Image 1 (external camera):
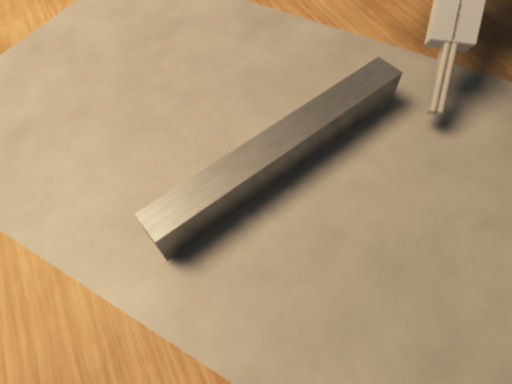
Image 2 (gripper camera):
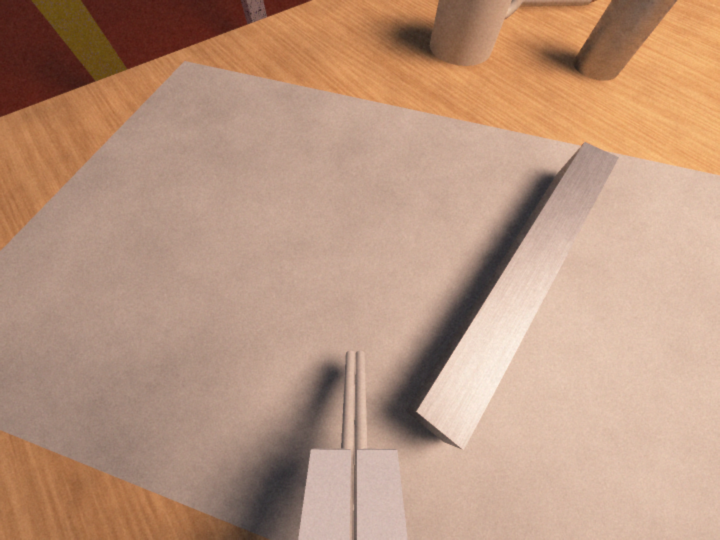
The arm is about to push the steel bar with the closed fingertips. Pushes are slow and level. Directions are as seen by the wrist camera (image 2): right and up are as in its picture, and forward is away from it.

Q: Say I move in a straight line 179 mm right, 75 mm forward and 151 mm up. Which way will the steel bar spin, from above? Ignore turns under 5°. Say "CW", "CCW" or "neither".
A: neither
